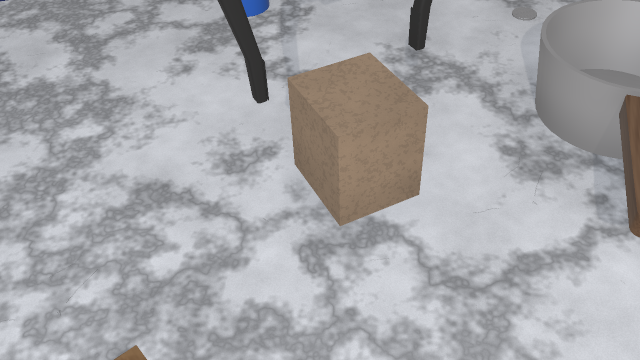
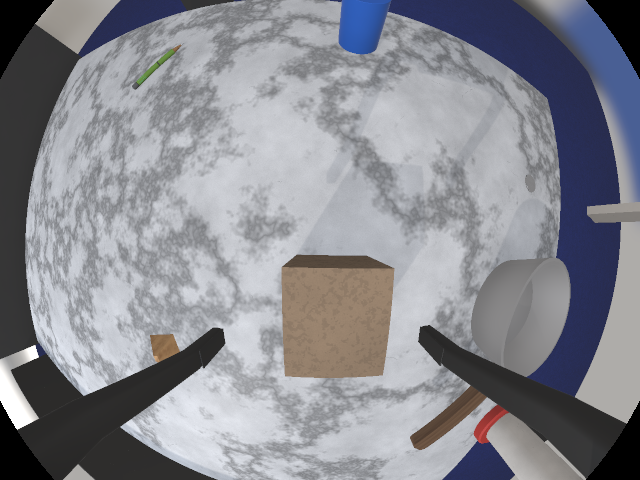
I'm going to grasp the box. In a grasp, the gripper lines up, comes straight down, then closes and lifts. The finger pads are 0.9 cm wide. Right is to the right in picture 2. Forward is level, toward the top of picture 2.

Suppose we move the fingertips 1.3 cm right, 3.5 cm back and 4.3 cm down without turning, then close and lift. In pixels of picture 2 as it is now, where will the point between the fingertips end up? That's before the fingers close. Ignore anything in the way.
(338, 355)

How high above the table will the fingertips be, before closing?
5.1 cm

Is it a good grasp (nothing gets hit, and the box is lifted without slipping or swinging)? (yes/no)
yes

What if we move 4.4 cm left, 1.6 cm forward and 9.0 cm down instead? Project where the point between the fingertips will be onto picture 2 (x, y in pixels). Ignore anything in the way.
(272, 276)

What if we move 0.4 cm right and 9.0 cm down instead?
(325, 294)

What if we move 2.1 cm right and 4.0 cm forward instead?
(365, 263)
